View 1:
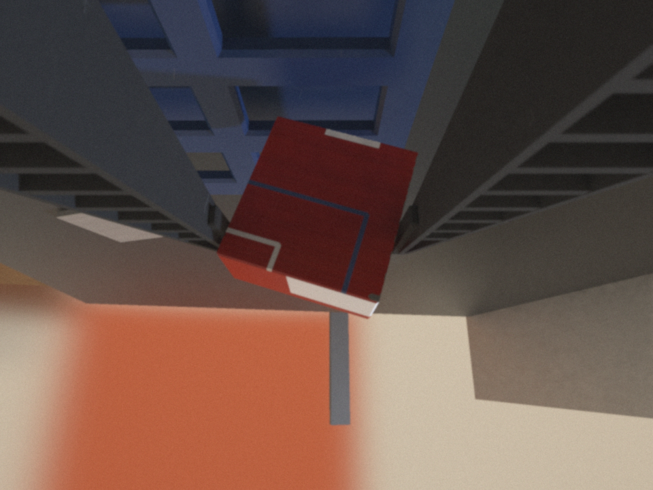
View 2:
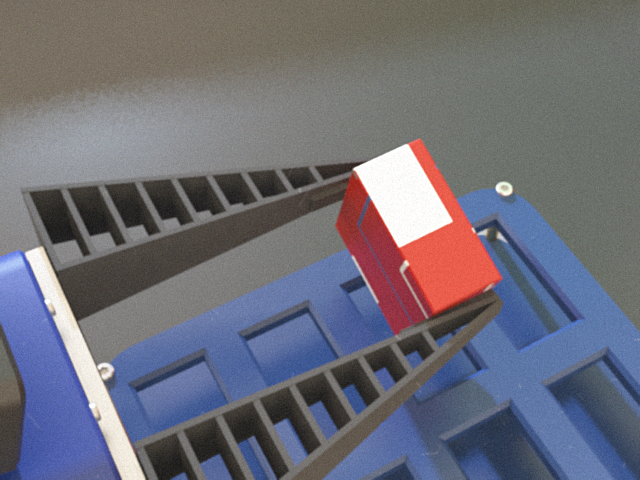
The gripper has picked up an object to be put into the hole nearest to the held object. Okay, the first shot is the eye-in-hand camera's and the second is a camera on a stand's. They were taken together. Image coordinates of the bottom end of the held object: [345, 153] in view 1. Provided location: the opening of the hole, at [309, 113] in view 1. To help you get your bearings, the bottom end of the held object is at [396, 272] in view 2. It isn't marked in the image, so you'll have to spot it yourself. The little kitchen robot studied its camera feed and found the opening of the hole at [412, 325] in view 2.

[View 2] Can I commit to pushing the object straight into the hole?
Not yet. Swing the object's tail end 8° left and 16° farther from the camera, pivoting on its leading end. Shift the object 0.0080 m right and 0.0102 m closer to the camera. Then guide it straight in.
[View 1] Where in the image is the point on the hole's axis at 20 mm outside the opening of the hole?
[308, 160]
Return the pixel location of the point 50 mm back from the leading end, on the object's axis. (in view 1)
[300, 282]
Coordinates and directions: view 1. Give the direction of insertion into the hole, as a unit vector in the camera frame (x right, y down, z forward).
[0.00, -0.95, 0.31]
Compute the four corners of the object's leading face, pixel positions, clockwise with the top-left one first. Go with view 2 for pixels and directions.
[336, 226], [391, 201], [458, 318], [402, 346]
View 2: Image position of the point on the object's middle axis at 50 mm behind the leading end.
[425, 225]
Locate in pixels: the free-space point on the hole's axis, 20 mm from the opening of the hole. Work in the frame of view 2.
[417, 296]
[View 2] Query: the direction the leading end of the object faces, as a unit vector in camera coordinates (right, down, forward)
[-0.09, 0.31, 0.95]
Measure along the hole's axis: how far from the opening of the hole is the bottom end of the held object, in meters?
0.0170 m
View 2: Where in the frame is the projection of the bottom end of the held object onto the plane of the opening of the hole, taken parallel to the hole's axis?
[393, 297]
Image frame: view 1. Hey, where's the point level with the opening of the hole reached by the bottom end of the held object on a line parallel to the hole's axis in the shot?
[344, 113]
